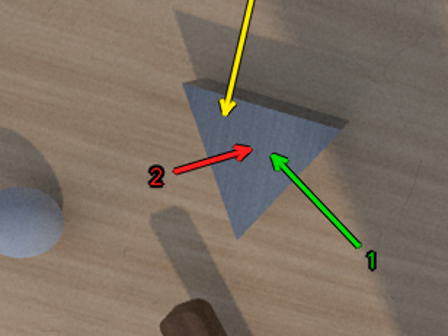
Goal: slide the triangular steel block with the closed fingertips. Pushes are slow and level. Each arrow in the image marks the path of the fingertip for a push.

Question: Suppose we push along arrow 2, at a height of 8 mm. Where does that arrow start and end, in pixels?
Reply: From (175, 171) to (248, 149)

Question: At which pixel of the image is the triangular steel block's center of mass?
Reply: (261, 148)

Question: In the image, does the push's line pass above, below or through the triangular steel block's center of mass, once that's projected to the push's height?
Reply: Through it

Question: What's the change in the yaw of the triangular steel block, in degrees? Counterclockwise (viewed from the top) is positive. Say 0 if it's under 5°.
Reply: 0
